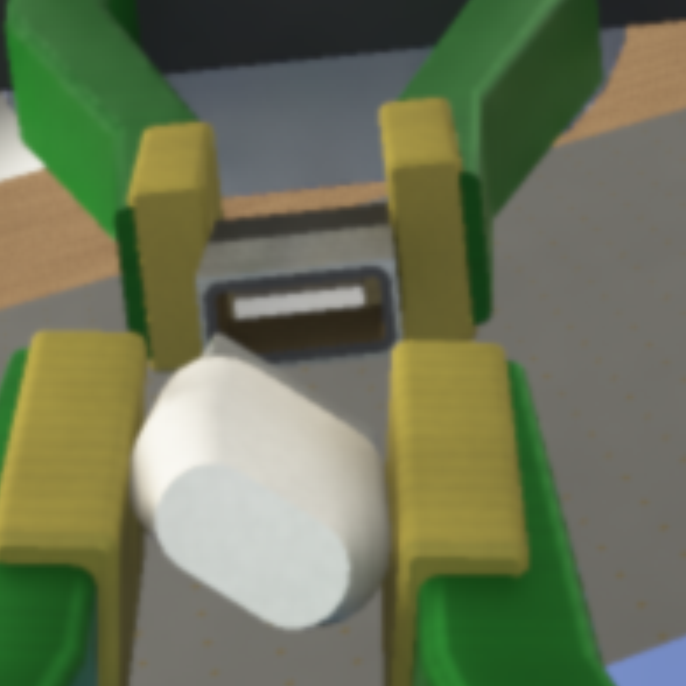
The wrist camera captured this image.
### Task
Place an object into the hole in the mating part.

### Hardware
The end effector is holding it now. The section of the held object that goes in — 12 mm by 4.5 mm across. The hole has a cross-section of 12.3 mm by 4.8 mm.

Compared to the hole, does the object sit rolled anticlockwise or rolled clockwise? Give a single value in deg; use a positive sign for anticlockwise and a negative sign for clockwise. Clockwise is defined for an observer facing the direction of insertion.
-38
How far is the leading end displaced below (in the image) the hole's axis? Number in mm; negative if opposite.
1
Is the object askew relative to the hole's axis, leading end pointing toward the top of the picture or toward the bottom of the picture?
Down
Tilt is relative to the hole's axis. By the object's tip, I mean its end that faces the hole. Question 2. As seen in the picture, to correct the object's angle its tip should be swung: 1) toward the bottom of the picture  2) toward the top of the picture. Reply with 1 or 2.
2
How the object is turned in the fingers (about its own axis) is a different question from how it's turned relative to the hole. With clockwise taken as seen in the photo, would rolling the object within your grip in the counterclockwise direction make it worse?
No
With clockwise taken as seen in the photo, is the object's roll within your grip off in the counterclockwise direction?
No
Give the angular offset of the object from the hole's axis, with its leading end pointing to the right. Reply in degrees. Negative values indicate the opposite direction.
1
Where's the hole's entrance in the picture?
[300, 317]
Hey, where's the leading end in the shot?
[279, 411]
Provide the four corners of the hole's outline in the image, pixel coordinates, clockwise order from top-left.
[214, 293], [379, 276], [385, 340], [221, 357]
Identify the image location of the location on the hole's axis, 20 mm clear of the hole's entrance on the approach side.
[293, 388]
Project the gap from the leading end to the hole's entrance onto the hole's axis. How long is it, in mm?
Unclear from nearly end-on: probably 9 to 27 mm. A look from the side would settle it.
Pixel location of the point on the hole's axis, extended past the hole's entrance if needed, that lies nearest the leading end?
[292, 402]
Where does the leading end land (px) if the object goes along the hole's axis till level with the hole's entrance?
[288, 325]
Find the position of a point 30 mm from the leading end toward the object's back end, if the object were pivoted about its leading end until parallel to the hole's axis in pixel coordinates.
[259, 578]
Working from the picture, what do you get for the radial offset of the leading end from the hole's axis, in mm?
1 mm
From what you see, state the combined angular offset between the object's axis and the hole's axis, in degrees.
4°
